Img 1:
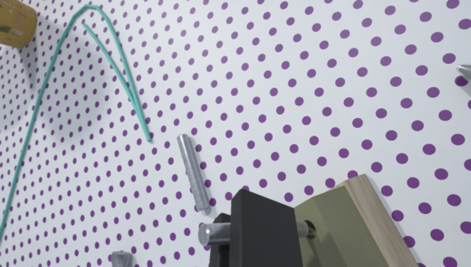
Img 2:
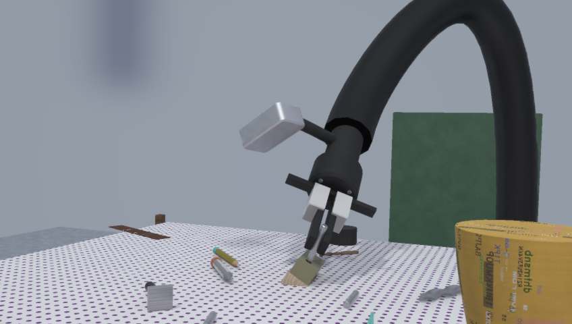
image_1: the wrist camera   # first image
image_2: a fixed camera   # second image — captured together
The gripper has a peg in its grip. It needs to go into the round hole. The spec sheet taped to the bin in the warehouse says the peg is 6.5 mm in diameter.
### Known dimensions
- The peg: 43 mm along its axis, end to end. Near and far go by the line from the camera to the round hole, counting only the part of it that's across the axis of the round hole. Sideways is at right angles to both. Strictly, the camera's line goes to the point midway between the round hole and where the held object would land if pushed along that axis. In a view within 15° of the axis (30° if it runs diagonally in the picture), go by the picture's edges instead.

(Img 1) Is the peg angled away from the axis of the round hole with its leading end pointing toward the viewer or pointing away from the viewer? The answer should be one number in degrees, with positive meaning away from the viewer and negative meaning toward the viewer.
8

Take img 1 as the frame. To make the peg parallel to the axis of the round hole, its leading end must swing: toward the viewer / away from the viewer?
toward

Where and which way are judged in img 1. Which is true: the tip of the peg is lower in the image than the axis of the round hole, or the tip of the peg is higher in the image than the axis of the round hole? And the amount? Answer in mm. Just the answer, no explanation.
higher, 1.1 mm

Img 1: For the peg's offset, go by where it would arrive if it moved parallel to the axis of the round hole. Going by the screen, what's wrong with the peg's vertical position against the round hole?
It's high

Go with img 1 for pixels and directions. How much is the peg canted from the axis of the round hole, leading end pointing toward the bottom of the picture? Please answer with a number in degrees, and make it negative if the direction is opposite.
13

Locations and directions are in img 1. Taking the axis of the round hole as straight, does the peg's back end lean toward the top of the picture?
yes
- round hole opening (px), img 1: (308, 229)
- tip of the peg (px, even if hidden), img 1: (302, 228)
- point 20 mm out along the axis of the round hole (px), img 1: (267, 247)
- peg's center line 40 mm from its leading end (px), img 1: (210, 234)
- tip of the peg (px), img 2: (309, 259)
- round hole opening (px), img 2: (308, 261)
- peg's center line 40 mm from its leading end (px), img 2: (323, 227)
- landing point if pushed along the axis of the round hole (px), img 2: (308, 261)
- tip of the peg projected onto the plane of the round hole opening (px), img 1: (307, 227)

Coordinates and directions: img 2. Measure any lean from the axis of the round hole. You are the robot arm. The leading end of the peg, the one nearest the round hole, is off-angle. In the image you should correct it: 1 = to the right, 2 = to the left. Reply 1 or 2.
2

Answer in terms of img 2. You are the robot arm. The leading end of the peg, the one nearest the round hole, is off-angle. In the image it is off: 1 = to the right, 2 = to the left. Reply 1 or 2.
1

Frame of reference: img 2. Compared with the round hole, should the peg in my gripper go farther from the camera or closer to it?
It should go farther from the camera.

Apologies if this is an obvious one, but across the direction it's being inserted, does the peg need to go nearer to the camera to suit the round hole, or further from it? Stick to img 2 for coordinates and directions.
further
